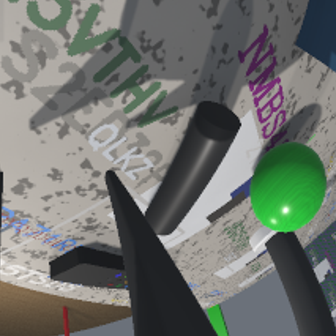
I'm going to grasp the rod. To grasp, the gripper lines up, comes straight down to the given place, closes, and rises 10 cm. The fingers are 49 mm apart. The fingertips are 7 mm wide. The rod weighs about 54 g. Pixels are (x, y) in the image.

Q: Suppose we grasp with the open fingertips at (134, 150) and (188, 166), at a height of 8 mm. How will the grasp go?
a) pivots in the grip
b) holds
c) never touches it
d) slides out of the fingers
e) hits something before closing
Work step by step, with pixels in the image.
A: Way in: a finger hits the rod at (198, 191).
Answer: e
